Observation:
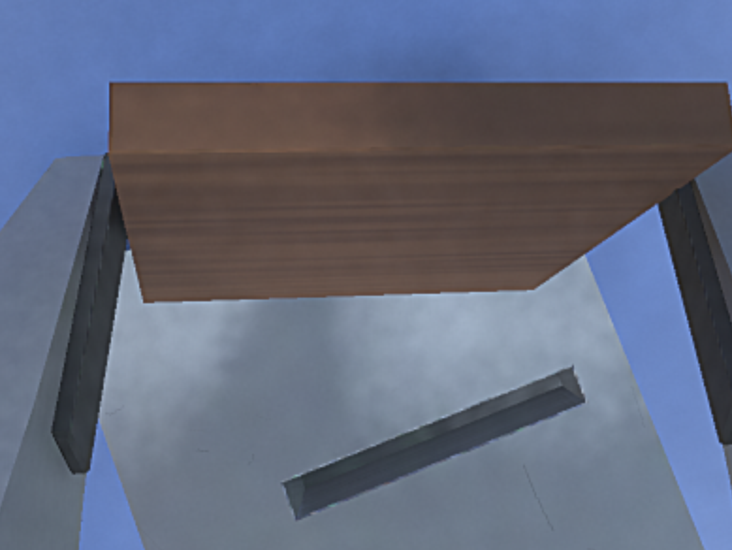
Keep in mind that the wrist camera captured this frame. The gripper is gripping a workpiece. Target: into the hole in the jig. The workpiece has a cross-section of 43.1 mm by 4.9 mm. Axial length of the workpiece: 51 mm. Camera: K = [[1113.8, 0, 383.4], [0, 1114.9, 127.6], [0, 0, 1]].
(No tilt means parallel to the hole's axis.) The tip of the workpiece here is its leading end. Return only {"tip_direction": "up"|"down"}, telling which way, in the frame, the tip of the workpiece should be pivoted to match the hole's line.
{"tip_direction": "up"}

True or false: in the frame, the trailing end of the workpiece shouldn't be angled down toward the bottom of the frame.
False

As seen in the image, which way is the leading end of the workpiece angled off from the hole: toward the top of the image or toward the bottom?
bottom

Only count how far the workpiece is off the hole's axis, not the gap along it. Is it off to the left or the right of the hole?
left

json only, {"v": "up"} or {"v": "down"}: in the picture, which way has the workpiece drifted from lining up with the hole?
{"v": "up"}

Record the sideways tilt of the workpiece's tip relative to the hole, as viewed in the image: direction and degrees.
Left, 9°

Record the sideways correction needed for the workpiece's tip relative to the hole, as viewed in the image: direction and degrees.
Right, 9°

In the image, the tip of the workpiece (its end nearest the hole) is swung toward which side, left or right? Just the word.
left

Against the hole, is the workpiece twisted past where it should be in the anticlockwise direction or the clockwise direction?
clockwise
